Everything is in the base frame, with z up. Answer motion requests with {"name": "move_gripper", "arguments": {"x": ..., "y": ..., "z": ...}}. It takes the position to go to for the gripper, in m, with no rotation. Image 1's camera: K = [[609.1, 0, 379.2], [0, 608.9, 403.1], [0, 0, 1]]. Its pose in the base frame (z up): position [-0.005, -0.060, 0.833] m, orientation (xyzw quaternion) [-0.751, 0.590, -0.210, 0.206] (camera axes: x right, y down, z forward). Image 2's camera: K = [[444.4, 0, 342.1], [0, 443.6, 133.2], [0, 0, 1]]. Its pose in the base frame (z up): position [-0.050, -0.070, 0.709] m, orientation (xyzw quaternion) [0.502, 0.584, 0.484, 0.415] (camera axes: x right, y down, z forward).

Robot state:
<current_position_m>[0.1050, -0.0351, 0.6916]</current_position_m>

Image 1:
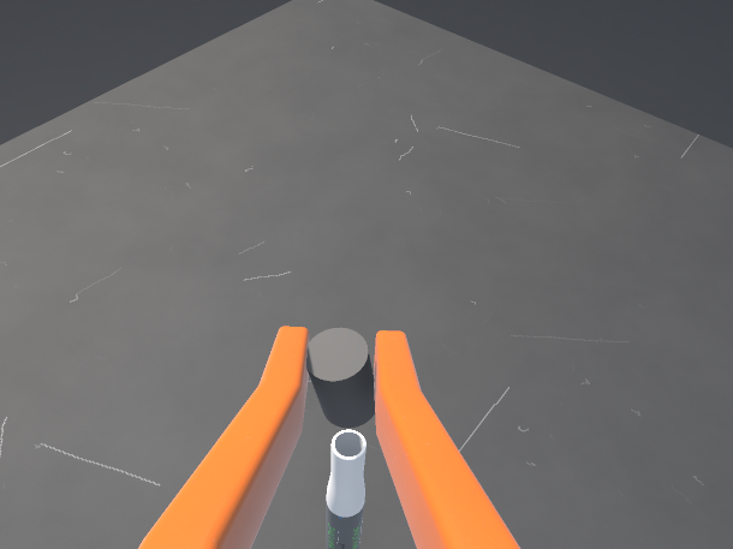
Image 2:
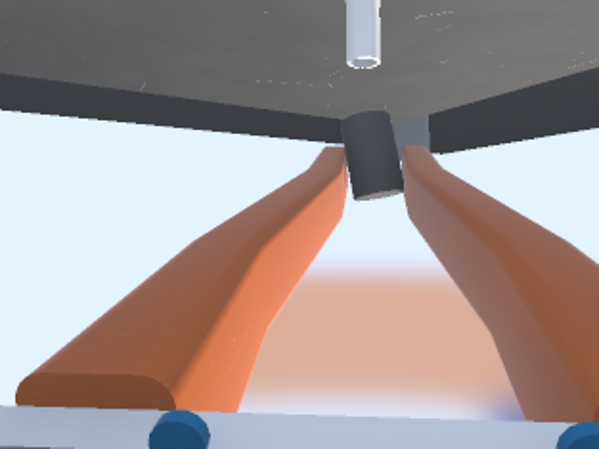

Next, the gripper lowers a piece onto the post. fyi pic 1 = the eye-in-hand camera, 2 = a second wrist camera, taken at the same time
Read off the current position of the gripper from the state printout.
[0.1050, -0.0351, 0.6916]
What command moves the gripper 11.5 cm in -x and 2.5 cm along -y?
{"name": "move_gripper", "arguments": {"x": -0.0100, "y": -0.0601, "z": 0.6916}}
